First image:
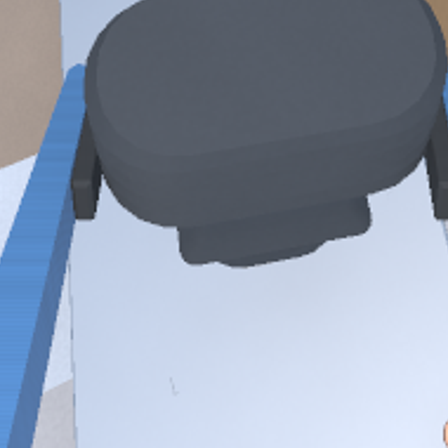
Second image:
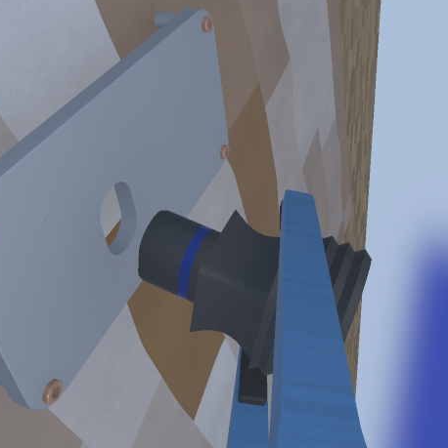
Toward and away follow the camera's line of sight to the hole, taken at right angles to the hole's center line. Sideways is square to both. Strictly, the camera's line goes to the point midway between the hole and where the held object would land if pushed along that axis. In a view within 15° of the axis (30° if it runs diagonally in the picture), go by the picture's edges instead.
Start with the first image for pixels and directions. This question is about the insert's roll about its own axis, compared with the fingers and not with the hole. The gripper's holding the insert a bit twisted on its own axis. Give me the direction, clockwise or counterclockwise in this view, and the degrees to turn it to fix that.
Clockwise, 10°
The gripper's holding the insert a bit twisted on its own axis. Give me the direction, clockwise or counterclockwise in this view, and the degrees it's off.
Counterclockwise, 10°
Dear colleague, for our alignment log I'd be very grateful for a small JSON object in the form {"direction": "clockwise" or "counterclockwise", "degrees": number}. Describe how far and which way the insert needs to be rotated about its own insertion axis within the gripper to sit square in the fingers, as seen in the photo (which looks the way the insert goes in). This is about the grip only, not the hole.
{"direction": "clockwise", "degrees": 10}
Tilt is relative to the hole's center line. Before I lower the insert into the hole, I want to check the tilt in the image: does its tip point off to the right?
No
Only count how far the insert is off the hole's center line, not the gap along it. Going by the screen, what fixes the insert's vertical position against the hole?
Bring it higher
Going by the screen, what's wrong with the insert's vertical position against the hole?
It's low
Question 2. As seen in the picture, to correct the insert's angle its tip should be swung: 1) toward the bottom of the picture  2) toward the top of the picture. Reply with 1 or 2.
2
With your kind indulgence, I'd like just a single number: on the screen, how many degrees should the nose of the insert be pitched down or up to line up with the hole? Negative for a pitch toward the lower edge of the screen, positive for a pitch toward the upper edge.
+2°
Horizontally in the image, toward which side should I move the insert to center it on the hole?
The left.
